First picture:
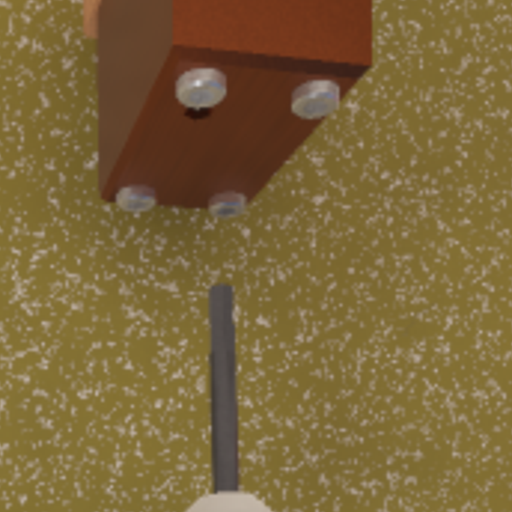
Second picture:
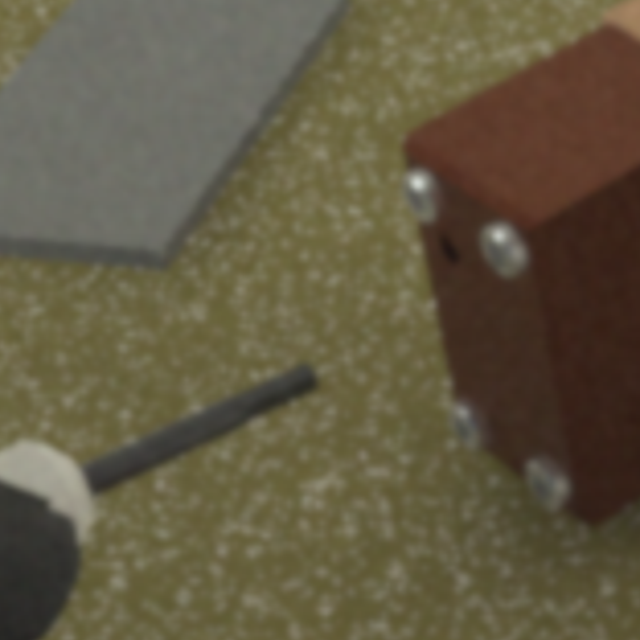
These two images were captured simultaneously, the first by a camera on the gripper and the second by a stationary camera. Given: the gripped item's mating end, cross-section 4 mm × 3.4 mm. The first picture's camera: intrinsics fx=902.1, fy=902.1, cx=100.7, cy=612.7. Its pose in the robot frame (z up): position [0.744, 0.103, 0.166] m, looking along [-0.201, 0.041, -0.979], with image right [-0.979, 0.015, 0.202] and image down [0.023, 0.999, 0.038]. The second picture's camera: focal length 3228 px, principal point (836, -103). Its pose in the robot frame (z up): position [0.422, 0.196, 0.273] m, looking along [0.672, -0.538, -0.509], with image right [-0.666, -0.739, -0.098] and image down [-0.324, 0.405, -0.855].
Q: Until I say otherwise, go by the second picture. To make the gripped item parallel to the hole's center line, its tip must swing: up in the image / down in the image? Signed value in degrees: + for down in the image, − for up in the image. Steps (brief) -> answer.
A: Tip at (311, 376)
30 mm back along its center line: (83, 483)
If it were straight, that would be at (90, 506)
The difference has a component of 23.2 px up in the image
At about 8.93 px/mm, that's 23.2 / 8.93 = 2.6 mm
Its tail end leans asin(2.6 / 30) = 5° that way, so its tip points down in the image
Answer: -5

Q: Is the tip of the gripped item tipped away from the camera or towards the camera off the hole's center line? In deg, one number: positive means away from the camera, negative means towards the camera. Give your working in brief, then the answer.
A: If it were straight, the gripped item would be seen about 70° from end-on
It's seen about 67° from end-on
Its tail end leans 70 - 67 = 3° towards the camera, so its tip points away from the camera
Answer: +3

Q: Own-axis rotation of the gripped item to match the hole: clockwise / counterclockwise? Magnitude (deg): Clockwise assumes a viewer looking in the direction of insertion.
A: Unclear from this view: probably between 26° clockwise and 4° counterclockwise. A closer look or another angle would help.
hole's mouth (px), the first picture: (198, 112)
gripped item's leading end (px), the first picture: (220, 288)
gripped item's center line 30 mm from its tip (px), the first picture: (226, 490)
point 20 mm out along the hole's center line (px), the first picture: (200, 255)
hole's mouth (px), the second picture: (449, 250)
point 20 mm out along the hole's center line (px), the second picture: (313, 328)
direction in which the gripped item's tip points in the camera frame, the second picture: [0.76, -0.31, 0.57]
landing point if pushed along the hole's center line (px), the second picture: (472, 282)
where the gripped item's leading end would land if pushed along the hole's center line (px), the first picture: (219, 124)

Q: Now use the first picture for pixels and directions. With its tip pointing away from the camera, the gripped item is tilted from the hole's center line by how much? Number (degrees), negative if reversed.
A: +6

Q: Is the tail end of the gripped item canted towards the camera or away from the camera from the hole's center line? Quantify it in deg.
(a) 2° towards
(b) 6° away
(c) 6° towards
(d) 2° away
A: c
